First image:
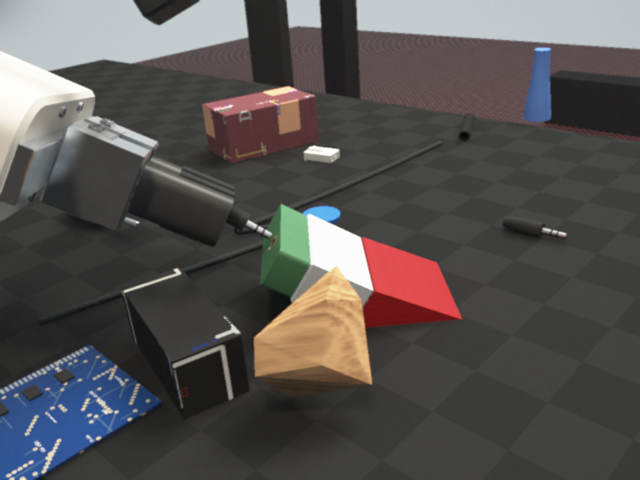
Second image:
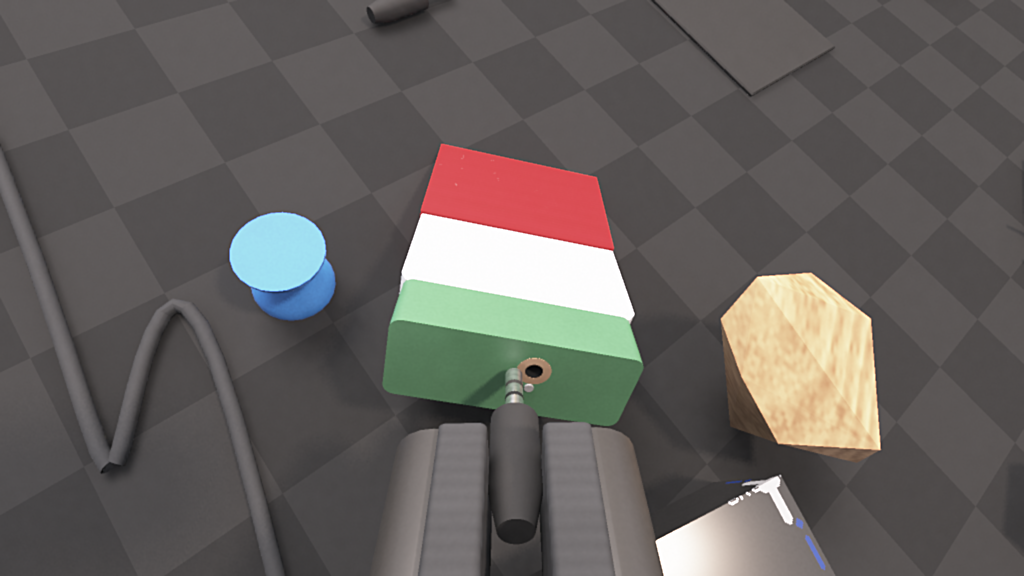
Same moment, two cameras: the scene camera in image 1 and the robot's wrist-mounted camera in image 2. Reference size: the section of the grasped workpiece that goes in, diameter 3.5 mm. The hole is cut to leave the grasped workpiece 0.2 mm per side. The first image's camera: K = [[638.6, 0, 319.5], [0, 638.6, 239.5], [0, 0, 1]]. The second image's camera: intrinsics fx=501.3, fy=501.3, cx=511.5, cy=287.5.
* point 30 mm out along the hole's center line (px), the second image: [541, 499]
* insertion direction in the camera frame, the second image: [0.00, -0.55, 0.83]
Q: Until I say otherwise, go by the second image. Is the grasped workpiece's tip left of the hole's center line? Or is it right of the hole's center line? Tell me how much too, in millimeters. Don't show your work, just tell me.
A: 4 mm left
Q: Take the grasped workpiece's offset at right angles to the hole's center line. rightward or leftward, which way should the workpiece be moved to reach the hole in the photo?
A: rightward
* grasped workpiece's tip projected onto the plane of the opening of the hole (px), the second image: [513, 369]
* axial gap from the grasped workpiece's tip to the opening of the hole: 1 mm
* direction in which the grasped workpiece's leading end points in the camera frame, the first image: [0.84, 0.48, 0.26]
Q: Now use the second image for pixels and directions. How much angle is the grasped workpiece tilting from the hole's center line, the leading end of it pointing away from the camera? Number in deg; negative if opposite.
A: 5
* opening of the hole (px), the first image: [273, 241]
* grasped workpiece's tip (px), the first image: [270, 236]
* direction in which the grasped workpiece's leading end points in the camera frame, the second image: [-0.01, -0.47, 0.88]
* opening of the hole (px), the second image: [534, 371]
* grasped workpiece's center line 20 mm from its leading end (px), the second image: [514, 445]
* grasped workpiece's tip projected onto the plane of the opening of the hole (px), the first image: [273, 238]
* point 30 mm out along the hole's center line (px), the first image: [214, 215]
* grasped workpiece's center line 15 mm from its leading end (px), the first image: [243, 221]
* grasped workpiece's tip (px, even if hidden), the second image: [513, 373]
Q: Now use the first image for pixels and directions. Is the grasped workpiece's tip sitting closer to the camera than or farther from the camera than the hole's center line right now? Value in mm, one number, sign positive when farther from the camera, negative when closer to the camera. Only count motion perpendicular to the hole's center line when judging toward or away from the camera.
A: 4
